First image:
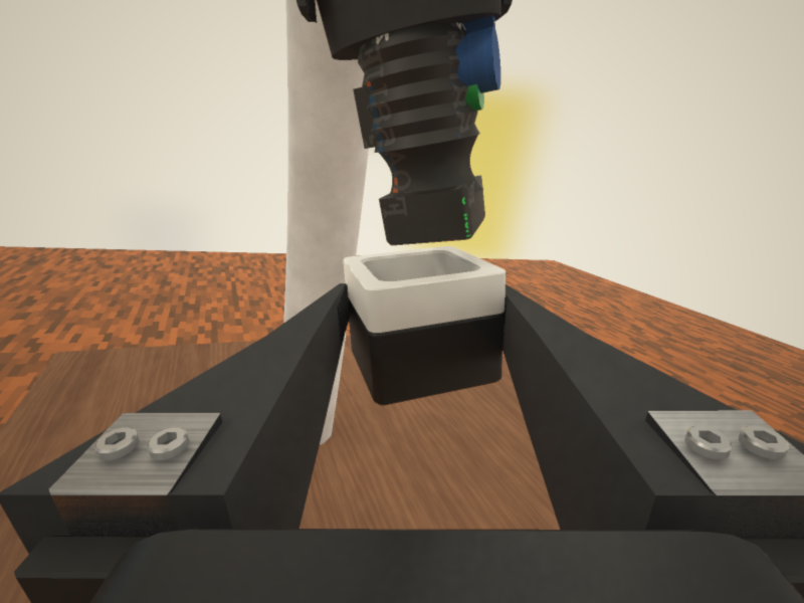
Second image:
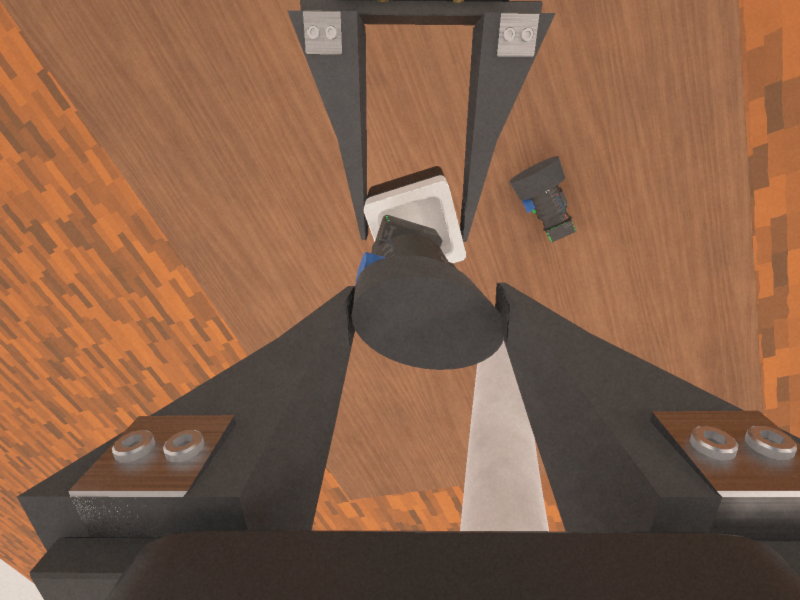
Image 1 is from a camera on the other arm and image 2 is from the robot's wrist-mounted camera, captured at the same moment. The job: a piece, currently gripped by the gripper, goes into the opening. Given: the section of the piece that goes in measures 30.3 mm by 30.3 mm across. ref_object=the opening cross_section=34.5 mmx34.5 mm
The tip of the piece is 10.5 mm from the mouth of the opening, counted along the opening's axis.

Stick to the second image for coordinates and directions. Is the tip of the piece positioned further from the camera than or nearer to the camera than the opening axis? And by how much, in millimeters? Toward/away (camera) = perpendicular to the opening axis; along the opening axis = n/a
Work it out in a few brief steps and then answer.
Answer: The second image: tip at (401, 247), opening at (416, 233)
The first image: tip at (438, 231), opening at (417, 263)
Let g be the gap along the axis, d the offset away from the second image's camera, and s the offset to the right in the second image
s ≈ -8.4 mm
In the second image it looks 6.4 mm out along the axis: 0.35 g + 0.94 d + 0.05 s = 6.4
In the first image it looks 11.2 mm out along the axis: 0.97 g + 0.24 d - 0.02 s = 11.2
Solving: g = 10.5 mm, d = 3.3 mm
So: 3.3 mm further
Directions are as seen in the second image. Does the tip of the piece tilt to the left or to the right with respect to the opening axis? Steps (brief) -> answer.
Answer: Tip at (401, 247)
50 mm back along its center line: (416, 285)
If it were straight, that would be at (401, 290)
The difference has a component of 14.3 px to the right
At about 2.31 px/mm, that's 14.3 / 2.31 = 6.2 mm
Its back end leans asin(6.2 / 50) = 7° that way, so its tip points to the left
So: left
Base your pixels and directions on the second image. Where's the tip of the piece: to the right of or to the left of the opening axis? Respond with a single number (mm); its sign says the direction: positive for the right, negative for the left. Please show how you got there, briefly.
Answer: Tip at (401, 247), opening at (416, 233)
Gap along the axis ≈ 10.5 mm
Pushed straight in, it lands at (401, 240)
Its miss has a component of 15.0 px to the left
Scale that way ≈ 1.79 px/mm
Offset = 15.0 / 1.79 = 8.4 mm
So: -8.4
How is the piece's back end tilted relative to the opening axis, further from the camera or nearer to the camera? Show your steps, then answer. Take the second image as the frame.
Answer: Tip at (401, 247)
50 mm back along its center line: (416, 285)
If it were straight, that would be at (401, 290)
The difference has a component of 3.9 px nearer to the camera
At about 2.04 px/mm, that's 3.9 / 2.04 = 1.9 mm
Its back end leans asin(1.9 / 50) = 2° that way, so its tip points further from the camera
So: nearer
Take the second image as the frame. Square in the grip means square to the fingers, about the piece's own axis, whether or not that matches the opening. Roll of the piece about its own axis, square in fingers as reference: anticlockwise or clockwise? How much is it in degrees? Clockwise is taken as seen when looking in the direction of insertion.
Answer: 21° clockwise
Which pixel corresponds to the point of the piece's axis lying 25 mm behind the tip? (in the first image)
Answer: (428, 160)
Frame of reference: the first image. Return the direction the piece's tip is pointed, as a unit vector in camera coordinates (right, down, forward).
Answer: [0.17, 0.92, 0.36]
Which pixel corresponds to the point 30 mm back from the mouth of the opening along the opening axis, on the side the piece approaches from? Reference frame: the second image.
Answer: (418, 254)
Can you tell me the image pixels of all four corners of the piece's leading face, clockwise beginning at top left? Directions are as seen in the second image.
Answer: (384, 214), (435, 230), (417, 277), (368, 264)
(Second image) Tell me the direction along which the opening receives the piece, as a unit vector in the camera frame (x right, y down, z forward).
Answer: [0.00, -0.49, 0.87]
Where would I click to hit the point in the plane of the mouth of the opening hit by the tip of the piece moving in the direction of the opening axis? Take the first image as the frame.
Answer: (438, 260)
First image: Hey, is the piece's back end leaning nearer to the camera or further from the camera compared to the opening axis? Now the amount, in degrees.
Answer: 3° nearer
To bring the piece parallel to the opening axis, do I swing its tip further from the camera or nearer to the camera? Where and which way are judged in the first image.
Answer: nearer
